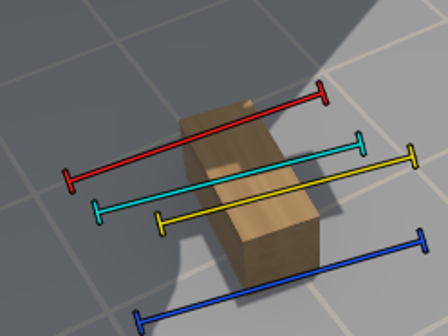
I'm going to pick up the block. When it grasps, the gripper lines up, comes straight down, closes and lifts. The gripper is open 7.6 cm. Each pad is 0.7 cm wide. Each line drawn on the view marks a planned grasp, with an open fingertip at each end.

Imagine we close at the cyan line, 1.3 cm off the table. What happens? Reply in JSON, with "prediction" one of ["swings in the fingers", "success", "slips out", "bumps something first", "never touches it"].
{"prediction": "success"}
